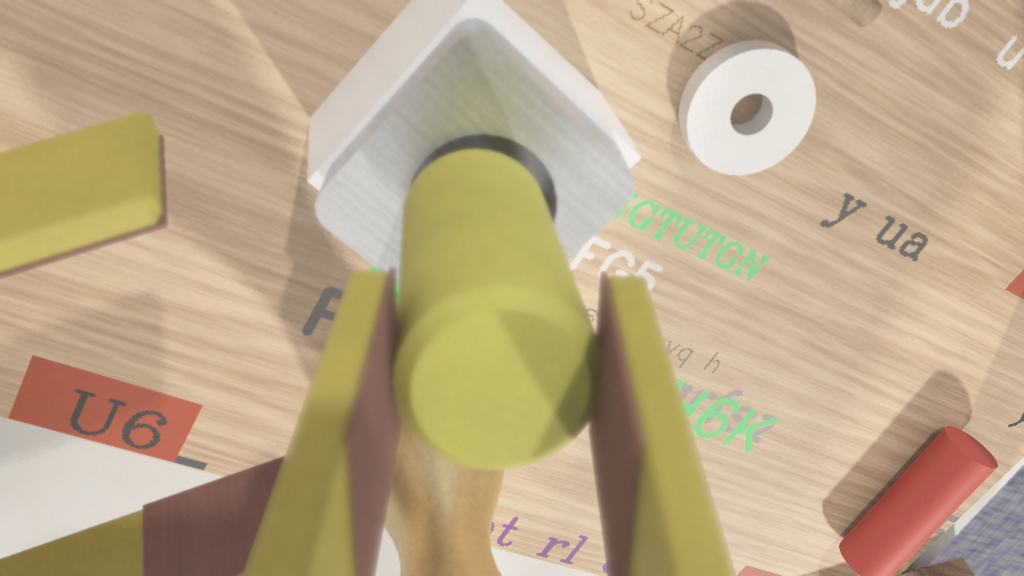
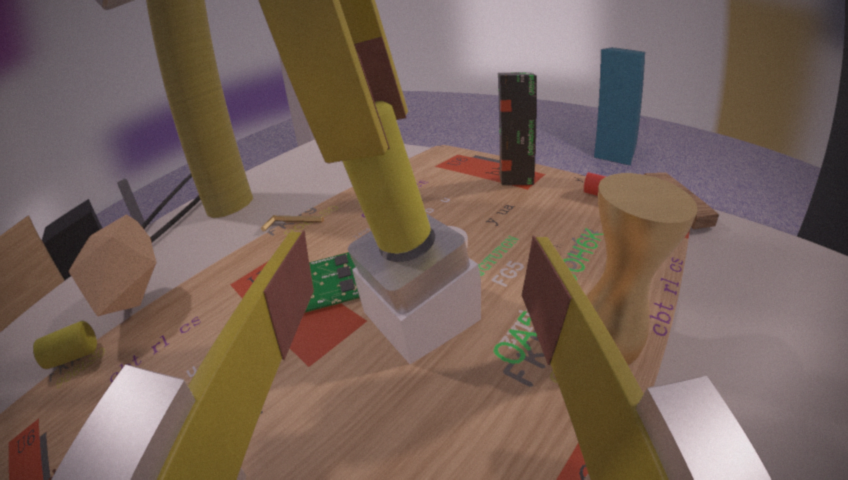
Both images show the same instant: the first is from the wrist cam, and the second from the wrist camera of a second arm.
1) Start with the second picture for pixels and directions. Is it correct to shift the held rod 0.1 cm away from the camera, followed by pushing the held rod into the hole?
Not yet. Swing the held rod's back end 3° towards the camera, pivoting on its tip. Then make that move, and slide it straight in.
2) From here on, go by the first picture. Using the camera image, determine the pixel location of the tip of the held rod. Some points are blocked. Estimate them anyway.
[474, 215]
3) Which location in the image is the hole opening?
[482, 206]
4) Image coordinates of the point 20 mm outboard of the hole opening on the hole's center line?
[484, 254]
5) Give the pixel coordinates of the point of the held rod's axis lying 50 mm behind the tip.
[495, 354]
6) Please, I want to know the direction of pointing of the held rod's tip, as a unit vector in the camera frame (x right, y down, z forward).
[-0.09, -0.41, 0.91]
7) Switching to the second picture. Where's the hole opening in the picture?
[406, 241]
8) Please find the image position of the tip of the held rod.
[404, 238]
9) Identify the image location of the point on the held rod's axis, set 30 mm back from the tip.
[382, 178]
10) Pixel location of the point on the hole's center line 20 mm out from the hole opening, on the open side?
[394, 205]
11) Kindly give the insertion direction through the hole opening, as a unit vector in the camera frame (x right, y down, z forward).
[0.23, 0.75, 0.62]
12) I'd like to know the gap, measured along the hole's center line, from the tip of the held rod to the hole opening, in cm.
0.3 cm
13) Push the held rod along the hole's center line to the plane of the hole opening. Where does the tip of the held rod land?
[406, 243]
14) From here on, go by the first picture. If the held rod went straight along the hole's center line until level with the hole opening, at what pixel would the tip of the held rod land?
[474, 208]
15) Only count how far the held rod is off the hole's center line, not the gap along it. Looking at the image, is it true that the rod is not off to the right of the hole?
Yes
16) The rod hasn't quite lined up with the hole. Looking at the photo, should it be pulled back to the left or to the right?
It should be pulled back to the right.
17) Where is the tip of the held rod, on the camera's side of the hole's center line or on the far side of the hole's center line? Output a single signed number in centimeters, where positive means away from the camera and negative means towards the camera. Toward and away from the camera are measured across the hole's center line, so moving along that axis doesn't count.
0.0
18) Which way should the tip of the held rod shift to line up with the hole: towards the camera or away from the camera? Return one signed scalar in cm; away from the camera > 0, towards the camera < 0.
0.0
